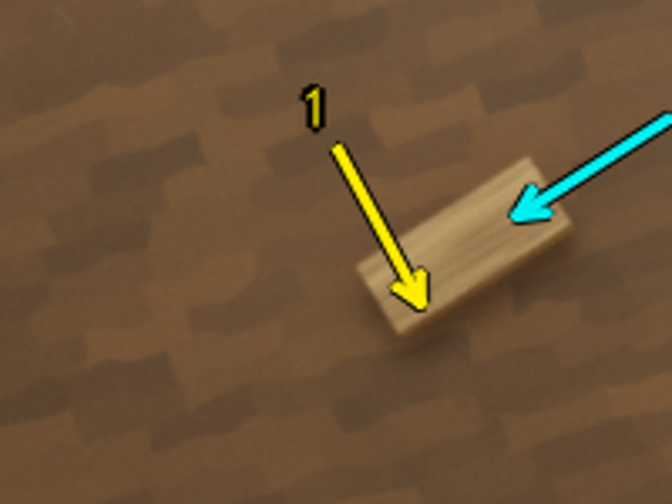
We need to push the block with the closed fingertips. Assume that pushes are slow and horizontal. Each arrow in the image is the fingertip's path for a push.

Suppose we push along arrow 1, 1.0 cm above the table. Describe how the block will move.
It slides, and turns counterclockwise by about 40° (seen from above).
